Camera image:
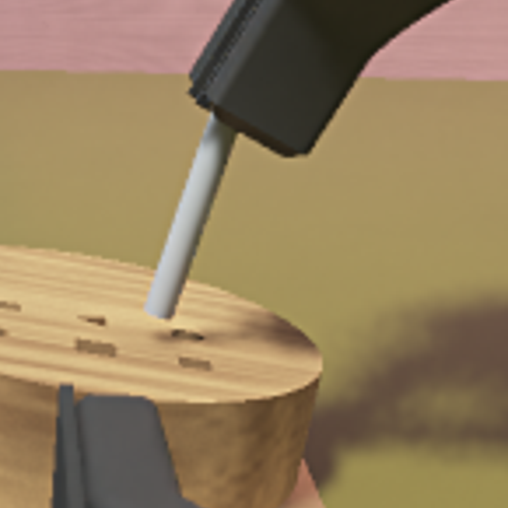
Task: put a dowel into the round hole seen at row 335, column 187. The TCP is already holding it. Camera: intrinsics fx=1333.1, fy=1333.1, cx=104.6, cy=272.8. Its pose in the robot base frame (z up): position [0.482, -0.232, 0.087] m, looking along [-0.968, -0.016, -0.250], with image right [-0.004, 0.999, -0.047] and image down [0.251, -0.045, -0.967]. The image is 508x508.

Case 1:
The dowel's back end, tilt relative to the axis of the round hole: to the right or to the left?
Right

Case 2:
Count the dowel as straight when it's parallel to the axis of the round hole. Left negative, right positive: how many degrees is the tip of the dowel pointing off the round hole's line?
-8°

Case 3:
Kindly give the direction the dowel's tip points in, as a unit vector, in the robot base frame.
[-0.07, -0.34, -0.94]

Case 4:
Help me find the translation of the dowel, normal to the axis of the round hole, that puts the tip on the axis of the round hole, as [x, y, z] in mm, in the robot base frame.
[-5.6, 5.5, -1.3]

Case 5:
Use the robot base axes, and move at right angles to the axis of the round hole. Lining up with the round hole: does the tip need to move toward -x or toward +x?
-x

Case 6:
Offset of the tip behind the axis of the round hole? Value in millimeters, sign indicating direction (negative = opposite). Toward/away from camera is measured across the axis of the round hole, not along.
-6

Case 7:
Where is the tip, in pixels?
x=158, y=312

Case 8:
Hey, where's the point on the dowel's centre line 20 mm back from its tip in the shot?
x=200, y=191

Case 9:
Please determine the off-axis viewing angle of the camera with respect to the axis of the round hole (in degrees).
74

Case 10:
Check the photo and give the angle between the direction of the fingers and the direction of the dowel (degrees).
13

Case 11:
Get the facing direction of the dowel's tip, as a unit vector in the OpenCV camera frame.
[-0.30, 0.90, 0.31]

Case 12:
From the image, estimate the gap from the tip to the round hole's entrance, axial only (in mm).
4

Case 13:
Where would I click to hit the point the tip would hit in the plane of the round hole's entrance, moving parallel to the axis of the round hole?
x=153, y=339
